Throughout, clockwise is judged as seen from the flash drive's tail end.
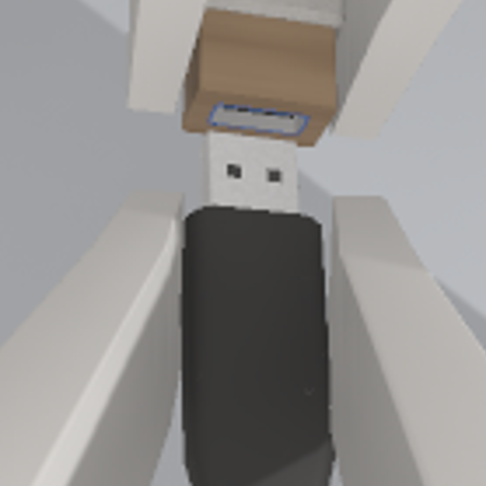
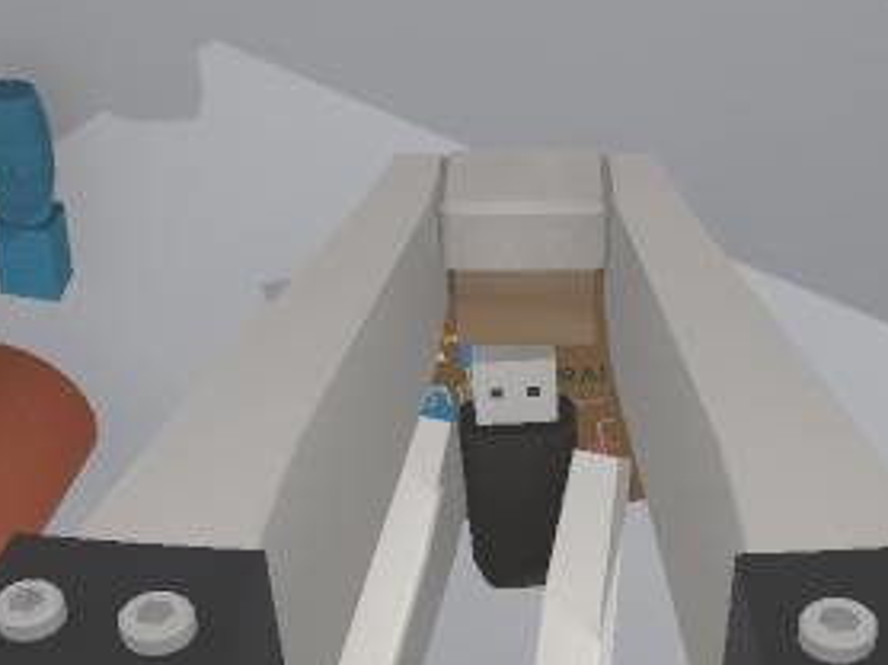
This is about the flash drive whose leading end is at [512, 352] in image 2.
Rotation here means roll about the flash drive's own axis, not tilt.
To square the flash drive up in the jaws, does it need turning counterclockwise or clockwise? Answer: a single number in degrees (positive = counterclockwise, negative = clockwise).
+18
